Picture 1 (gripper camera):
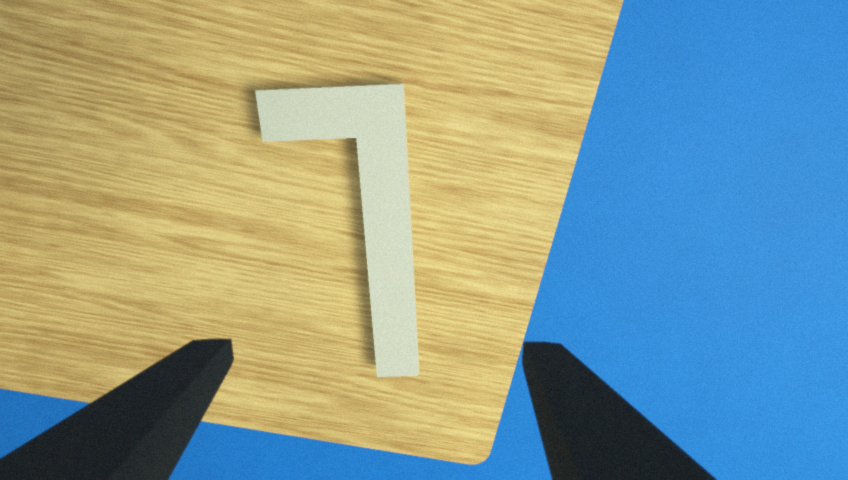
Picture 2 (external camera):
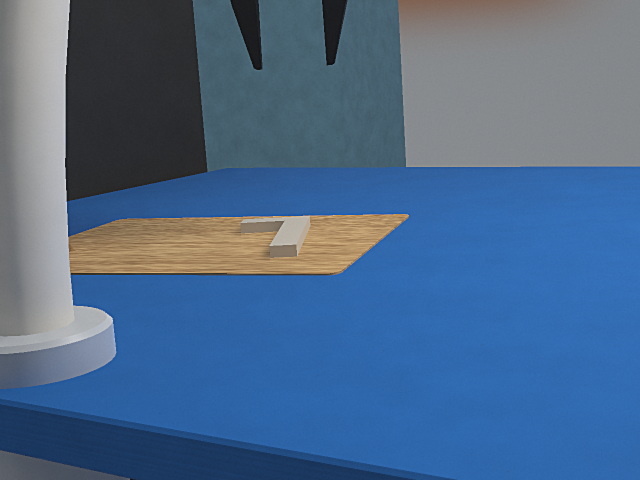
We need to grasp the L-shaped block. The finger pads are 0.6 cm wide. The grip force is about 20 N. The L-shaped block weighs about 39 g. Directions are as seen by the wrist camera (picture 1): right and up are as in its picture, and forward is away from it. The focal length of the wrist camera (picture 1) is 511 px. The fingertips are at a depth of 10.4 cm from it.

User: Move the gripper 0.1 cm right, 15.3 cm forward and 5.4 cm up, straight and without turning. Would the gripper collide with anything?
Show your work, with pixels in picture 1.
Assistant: Path of the gripper's tip: [377, 350] to [408, 177]
Height above the table: 15.3 cm to -1.0 cm
After 15.3 cm, a finger hits the table at [346, 186].
Answer: Yes.

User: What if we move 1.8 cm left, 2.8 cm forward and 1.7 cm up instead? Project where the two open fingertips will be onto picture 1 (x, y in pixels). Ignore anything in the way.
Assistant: [205, 261] and [433, 262]

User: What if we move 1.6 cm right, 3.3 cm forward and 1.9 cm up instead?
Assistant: [337, 250] and [557, 252]

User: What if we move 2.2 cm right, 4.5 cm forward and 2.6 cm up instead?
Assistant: [365, 226] and [567, 227]

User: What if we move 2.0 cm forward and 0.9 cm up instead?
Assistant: [263, 296] and [506, 298]

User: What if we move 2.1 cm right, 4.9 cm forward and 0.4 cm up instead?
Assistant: [365, 301] and [562, 303]

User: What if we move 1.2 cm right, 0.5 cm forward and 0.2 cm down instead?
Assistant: [296, 352] and [573, 355]
